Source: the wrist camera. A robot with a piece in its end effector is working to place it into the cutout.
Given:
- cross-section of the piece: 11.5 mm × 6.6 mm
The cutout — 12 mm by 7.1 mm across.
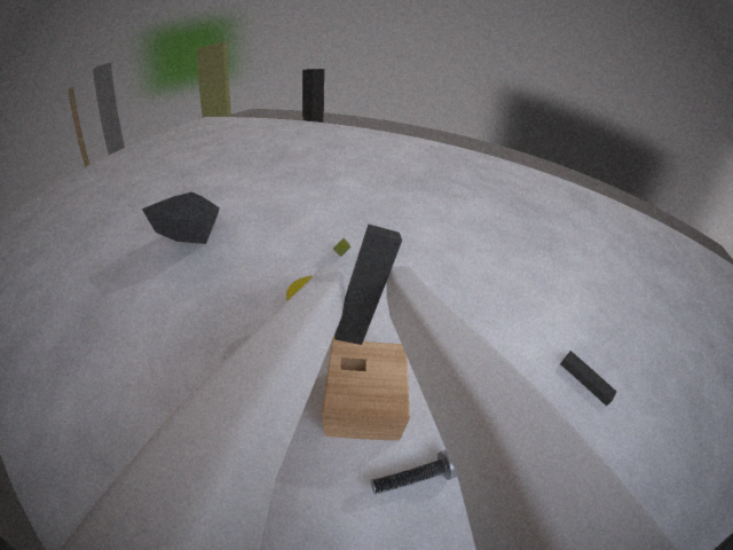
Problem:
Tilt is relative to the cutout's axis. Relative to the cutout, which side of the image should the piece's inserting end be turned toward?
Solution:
Right

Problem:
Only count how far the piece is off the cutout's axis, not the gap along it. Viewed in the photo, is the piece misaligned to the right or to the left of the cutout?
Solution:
Left

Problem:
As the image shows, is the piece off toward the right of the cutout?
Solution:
No

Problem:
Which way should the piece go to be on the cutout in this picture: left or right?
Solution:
right

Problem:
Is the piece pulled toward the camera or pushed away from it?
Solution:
pulled

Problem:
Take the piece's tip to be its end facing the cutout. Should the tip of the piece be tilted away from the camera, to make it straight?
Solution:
Yes
